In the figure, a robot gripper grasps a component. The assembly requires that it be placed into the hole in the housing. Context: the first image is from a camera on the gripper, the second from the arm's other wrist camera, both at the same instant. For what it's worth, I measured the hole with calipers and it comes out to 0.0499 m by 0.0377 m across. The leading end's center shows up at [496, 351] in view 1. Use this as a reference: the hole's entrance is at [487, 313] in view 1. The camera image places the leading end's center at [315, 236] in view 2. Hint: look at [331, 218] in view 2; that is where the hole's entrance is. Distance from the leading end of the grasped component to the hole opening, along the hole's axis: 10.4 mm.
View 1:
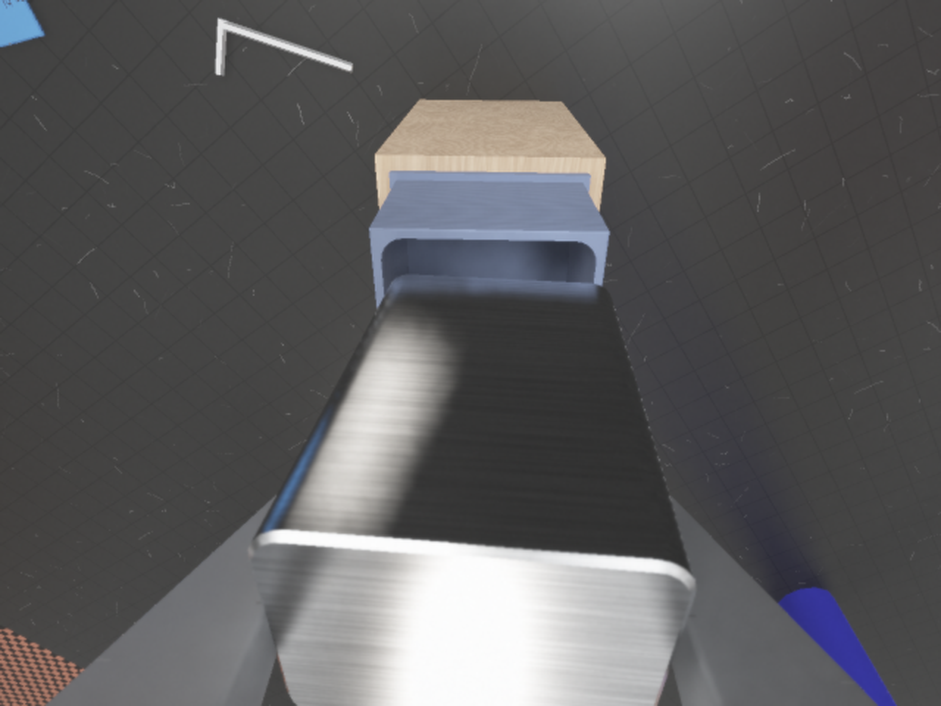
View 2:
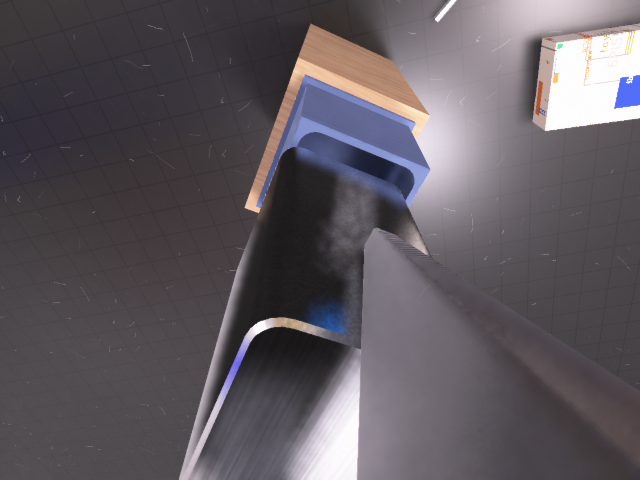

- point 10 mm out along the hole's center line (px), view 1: [487, 334]
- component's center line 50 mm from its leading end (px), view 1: [479, 512]
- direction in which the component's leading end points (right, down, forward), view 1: [0.08, -0.52, 0.85]
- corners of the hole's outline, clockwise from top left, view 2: [304, 126], [421, 173], [352, 292], [252, 258]
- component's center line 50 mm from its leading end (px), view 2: [317, 356]
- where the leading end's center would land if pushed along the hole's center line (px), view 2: [316, 220]
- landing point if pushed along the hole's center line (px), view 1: [496, 329]
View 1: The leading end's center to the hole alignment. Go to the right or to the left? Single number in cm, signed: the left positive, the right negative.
0.22
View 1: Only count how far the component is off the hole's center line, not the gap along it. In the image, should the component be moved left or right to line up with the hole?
Left
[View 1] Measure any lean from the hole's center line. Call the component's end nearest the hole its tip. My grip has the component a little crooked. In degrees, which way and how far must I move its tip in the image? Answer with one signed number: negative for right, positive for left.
4°
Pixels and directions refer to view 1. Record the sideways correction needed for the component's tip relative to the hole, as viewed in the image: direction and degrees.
Left, 4°
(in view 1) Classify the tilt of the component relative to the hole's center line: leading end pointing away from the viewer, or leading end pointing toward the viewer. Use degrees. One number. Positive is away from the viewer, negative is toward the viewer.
1
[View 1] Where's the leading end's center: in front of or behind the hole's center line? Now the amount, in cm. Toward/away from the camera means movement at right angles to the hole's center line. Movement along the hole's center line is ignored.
behind, 0.44 cm
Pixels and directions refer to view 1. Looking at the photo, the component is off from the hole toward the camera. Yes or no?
No
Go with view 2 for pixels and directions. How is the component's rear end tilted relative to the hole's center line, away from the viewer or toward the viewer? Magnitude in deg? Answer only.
toward, 3°
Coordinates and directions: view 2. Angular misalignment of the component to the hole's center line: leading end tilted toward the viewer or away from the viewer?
away
